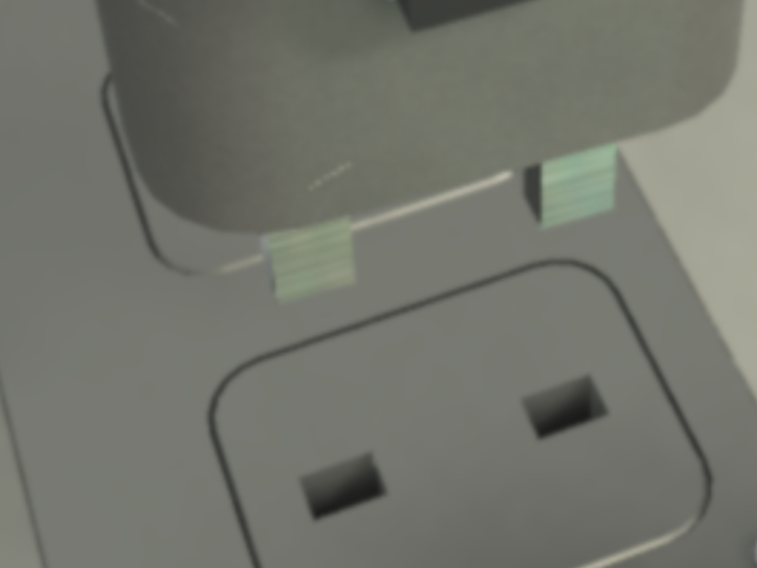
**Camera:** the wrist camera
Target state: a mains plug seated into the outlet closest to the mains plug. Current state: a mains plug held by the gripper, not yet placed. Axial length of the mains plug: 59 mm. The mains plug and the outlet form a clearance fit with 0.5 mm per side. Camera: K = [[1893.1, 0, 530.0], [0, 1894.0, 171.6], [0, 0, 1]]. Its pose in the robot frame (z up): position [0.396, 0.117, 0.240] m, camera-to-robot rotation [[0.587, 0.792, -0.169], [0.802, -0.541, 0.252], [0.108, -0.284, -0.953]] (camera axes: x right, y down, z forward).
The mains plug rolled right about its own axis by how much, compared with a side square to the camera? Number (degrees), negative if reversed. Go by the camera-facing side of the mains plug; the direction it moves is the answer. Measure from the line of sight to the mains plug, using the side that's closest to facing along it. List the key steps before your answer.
Across its leading end, its midline runs from [271, 289] to [603, 196]
Square to the camera, that would run from [265, 250] to [616, 233]
So it's rolled about 17° right
Final answer: +17
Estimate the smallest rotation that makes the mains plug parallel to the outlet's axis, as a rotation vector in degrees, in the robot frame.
[5, 3, 2]
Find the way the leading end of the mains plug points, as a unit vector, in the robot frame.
[0.43, -0.20, -0.88]
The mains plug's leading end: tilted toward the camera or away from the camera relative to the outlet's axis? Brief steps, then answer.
Leading end at [441, 242]
20 mm back along its center line: [433, 58]
If it were straight, that would be at [419, 76]
The difference has a component of 17.2 px away from the camera
At about 10.16 px/mm, that's 17.2 / 10.16 = 1.7 mm
Its rear end leans asin(1.7 / 20) = 5° that way, so its leading end points toward the camera
Final answer: toward
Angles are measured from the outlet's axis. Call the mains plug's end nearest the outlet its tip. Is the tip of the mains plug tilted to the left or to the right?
The tip is tilted to the left.
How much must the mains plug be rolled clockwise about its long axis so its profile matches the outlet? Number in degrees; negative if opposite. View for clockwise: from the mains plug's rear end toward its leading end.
0
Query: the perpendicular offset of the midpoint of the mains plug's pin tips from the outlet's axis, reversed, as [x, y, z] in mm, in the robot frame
[-0.3, -1.2, 0.0]
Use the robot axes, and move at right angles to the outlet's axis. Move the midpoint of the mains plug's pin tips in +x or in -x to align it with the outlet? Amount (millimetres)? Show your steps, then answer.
Move right ≈ -1.2 mm, along [0.46, 0.88, 0.09]
Move away from the camera ≈ -0.3 mm, along [-0.80, 0.46, -0.39]
x: -1.2 × 0.46 + -0.3 × -0.8 = -0.3 mm
Final answer: -x, 0.3 mm
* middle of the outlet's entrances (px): [455, 445]
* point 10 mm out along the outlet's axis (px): [446, 388]
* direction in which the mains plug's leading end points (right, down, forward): [0.00, 0.70, 0.72]
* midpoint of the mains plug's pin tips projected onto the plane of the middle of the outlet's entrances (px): [467, 441]
